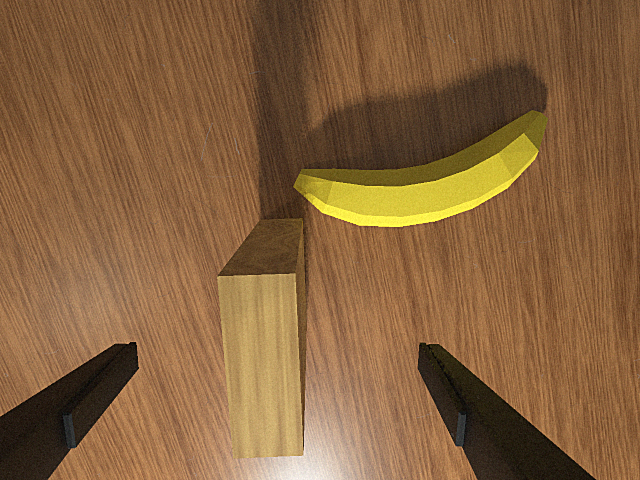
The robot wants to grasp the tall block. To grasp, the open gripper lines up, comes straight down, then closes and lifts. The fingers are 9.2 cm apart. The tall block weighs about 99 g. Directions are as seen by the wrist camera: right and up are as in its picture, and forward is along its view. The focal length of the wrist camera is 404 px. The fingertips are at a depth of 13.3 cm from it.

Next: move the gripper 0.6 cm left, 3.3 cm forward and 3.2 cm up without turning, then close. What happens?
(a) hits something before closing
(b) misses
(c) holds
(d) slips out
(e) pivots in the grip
c

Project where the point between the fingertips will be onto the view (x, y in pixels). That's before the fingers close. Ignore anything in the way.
(273, 253)

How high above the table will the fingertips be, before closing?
6.4 cm
